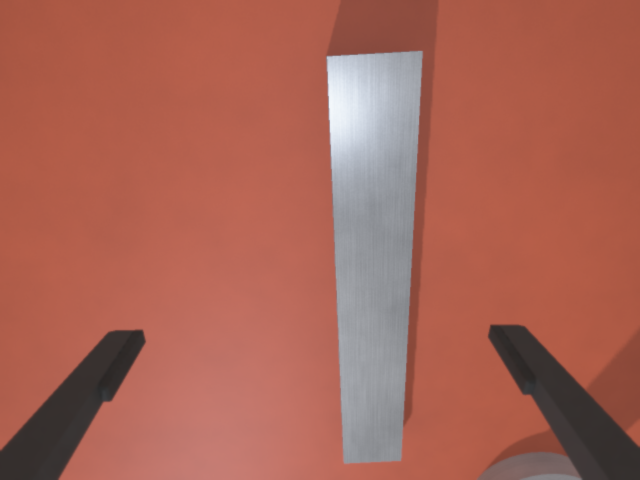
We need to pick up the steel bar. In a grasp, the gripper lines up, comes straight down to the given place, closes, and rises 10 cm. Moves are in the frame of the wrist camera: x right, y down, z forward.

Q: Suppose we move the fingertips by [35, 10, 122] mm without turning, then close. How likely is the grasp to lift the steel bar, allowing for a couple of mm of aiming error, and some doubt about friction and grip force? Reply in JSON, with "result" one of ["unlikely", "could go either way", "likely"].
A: {"result": "likely"}

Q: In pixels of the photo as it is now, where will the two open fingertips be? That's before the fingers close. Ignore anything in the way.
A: [301, 301] and [459, 299]

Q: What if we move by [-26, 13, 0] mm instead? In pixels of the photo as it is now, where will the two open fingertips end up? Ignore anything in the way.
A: [47, 385] and [390, 380]

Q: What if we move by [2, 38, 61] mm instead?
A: [215, 391] and [432, 388]

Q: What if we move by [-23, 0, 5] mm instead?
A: [69, 331] and [396, 327]
